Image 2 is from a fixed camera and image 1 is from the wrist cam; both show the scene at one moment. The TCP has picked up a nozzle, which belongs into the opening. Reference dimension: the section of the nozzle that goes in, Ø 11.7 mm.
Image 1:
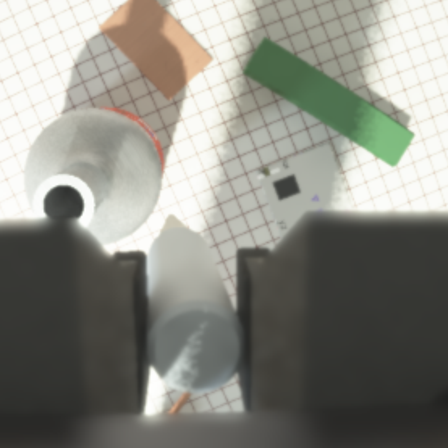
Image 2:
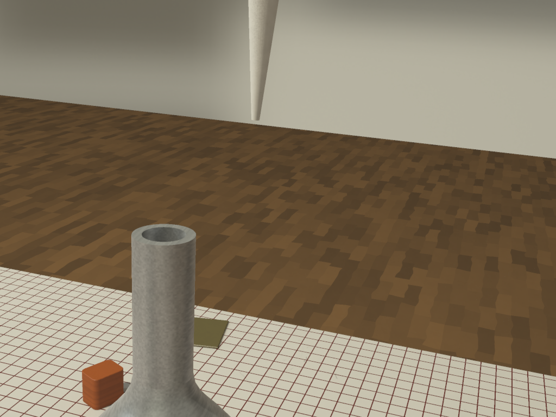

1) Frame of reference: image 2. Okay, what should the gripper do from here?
Shift the nozzle 27 mm left and 25 mm away from the camera. Then slide it straight in.
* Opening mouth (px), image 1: [63, 205]
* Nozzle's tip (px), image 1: [171, 217]
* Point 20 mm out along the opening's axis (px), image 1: [54, 214]
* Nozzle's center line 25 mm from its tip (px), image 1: [174, 233]
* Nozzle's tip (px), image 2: [255, 119]
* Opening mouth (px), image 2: [164, 234]
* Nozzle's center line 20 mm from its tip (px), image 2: [260, 49]
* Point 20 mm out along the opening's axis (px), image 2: [164, 177]
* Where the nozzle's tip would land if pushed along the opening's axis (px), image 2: [248, 263]
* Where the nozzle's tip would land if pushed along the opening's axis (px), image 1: [170, 196]
